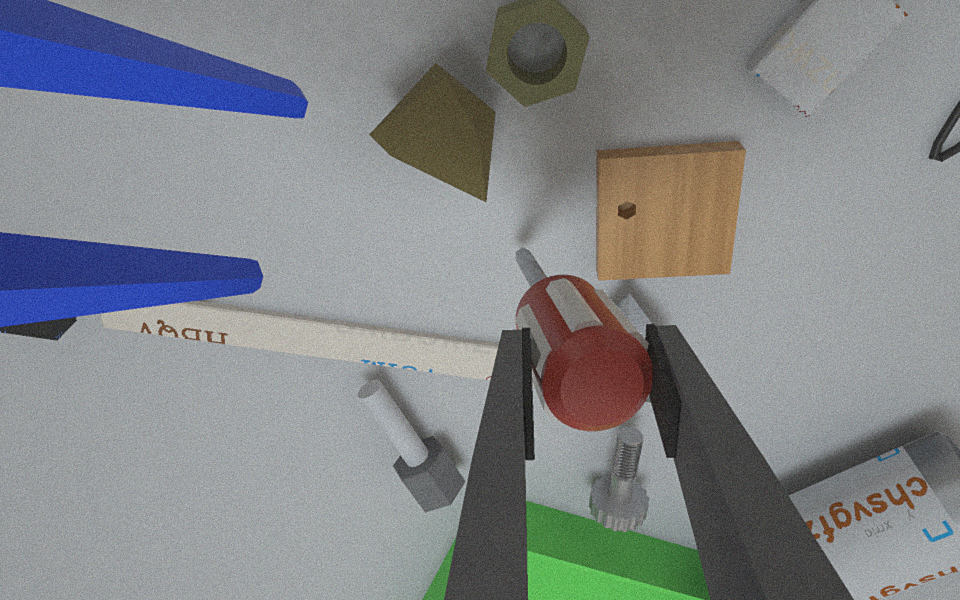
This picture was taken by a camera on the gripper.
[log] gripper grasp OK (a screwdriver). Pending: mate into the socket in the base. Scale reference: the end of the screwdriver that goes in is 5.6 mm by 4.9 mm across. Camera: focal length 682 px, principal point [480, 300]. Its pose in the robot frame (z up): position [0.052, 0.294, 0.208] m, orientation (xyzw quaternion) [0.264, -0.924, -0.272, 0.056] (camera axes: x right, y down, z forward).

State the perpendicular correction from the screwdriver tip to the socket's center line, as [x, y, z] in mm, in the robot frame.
[-19.2, -30.9, 0.0]

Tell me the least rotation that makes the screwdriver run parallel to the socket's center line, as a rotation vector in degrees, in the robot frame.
[-15, 0, 0]

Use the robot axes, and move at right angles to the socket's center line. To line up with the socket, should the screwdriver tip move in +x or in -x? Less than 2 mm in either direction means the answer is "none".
-x

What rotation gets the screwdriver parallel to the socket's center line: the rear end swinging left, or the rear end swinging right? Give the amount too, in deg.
11° left

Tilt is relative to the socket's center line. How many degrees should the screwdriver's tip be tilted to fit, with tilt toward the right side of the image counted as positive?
11°

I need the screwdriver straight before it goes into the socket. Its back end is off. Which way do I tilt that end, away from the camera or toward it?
Away from the camera.

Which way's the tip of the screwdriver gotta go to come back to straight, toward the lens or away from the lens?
Toward

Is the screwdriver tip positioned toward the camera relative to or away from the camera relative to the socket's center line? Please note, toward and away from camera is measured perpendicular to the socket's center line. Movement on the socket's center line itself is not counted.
away
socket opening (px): [626, 210]
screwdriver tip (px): [522, 255]
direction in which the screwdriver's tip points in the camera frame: [-0.10, -0.33, 0.94]
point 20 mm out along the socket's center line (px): [636, 239]
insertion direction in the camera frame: [0.04, -0.53, 0.85]
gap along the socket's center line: 0.7 mm
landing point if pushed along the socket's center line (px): [522, 254]
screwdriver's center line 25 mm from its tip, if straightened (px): [523, 294]
